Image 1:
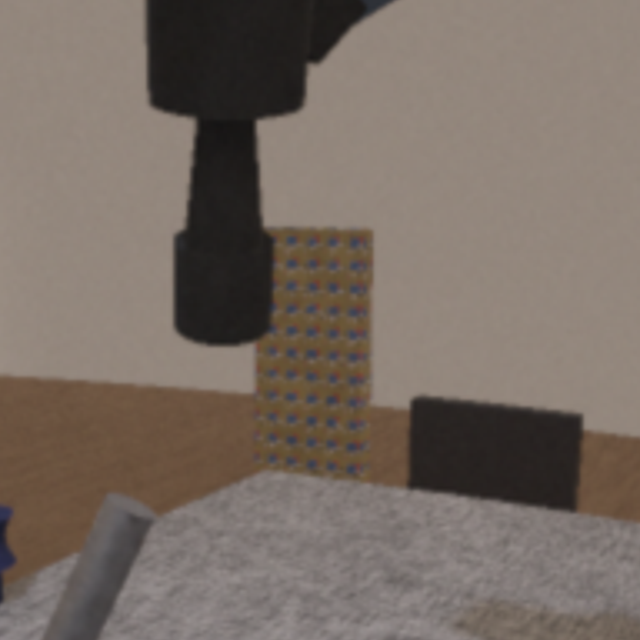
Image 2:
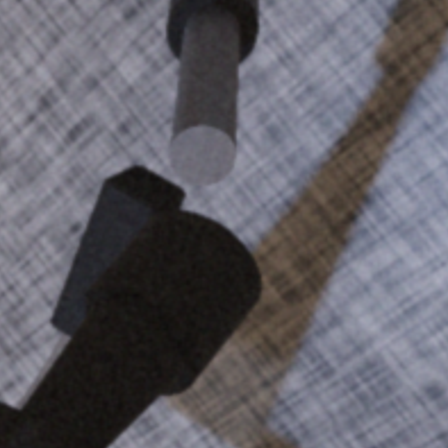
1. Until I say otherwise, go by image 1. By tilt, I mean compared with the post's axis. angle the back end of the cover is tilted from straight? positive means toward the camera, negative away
+23°

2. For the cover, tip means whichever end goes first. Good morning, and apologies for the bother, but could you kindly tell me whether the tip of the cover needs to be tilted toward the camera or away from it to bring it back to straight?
Toward

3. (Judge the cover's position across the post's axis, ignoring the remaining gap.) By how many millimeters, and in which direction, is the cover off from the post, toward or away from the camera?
1.2 mm away from the camera

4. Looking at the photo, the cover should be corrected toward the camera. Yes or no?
Yes

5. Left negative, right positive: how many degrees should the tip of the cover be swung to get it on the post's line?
-22°

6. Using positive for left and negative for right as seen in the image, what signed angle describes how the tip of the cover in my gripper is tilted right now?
-22°

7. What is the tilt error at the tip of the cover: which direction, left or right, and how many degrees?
Right, 22°
